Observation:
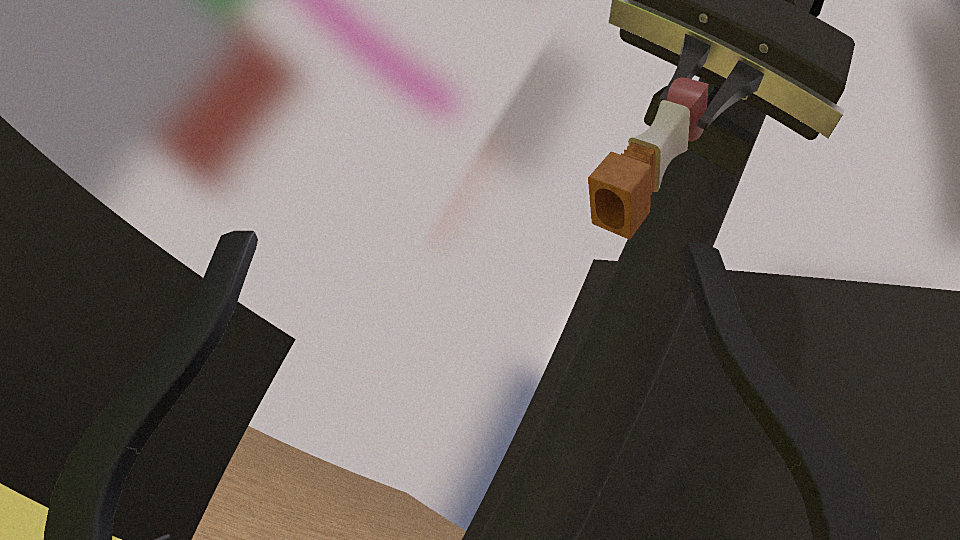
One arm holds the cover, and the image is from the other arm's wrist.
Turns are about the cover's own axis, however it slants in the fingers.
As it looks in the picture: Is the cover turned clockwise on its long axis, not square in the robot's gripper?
no

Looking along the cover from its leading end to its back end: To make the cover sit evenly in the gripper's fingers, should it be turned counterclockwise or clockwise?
clockwise

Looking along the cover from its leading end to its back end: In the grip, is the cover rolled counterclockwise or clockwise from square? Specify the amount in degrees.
14 degrees counterclockwise

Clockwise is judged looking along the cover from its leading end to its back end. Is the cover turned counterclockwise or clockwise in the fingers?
counterclockwise
